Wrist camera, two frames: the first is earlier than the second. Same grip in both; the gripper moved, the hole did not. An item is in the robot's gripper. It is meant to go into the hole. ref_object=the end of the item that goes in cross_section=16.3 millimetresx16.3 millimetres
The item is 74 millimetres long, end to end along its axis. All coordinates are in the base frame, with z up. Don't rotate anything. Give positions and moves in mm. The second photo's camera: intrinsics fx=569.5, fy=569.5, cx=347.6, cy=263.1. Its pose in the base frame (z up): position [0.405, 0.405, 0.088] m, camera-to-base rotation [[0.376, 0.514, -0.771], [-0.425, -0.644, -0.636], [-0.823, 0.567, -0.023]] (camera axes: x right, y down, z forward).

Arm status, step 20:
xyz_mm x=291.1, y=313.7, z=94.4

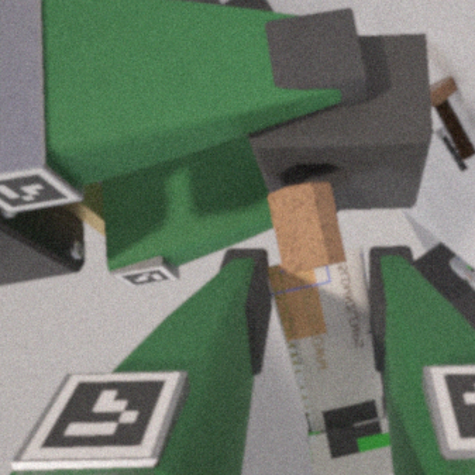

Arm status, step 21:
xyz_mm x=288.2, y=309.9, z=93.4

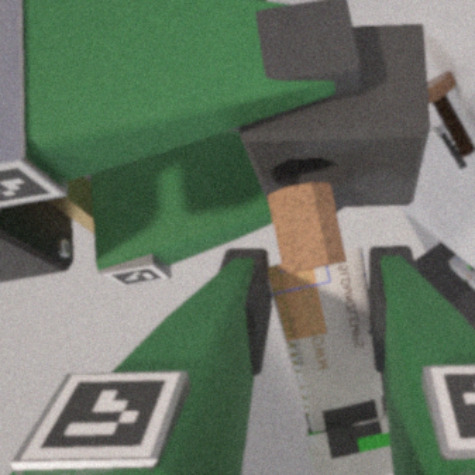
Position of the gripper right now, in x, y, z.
x=288.2, y=309.9, z=93.4
